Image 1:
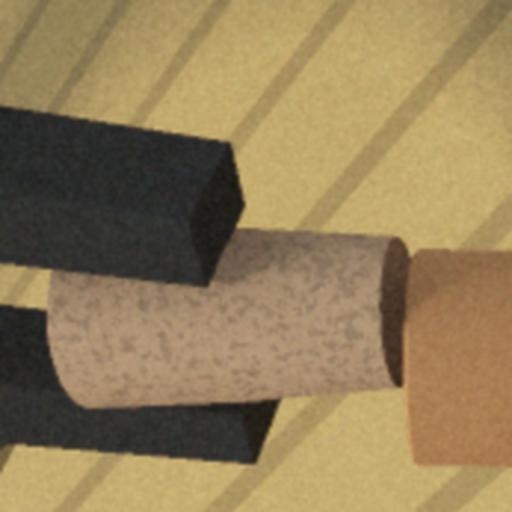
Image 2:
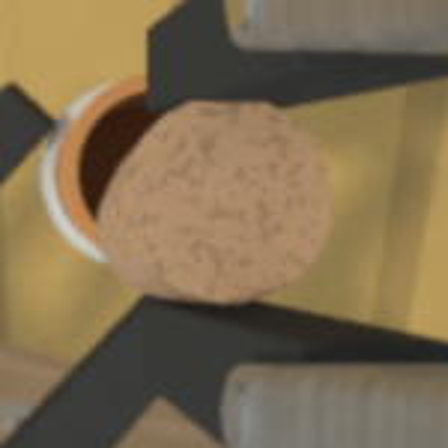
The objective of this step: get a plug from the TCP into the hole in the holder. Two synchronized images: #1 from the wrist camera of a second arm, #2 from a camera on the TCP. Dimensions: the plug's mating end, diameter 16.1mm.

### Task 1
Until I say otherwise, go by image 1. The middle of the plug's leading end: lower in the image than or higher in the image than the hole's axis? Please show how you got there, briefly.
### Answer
Tip at (399,312), hole at (415,357)
Gap along the axis ≈ 1.1 mm
Pushed straight in, it lands at (411,312)
Its miss has a component of 45.4 px toward the top of the picture
Scale that way ≈ 10.79 px/mm
Offset = 45.4 / 10.79 = 4.2 mm
Answer: Higher
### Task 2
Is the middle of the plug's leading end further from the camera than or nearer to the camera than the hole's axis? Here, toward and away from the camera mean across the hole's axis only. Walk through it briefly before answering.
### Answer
Tip at (399,312), hole at (415,357)
Gap along the axis ≈ 1.1 mm
Pushed straight in, it lands at (411,312)
Its miss has a component of 4.3 px nearer to the camera
Scale that way ≈ 1.11 px/mm
Offset = 4.3 / 1.11 = 3.9 mm
Answer: Nearer
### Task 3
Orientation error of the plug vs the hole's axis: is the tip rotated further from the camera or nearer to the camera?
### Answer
Nearer
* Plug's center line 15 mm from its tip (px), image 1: (241,314)
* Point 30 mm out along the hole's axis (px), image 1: (95,355)
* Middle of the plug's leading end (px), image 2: (164,228)
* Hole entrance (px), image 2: (160,172)
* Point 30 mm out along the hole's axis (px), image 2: (194,169)
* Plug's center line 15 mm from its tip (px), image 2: (193,214)
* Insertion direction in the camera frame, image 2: [0.01, -0.01, 1.00]
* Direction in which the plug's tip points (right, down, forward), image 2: [-0.07, 0.10, 0.99]
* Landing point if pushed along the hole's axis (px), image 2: (163,227)
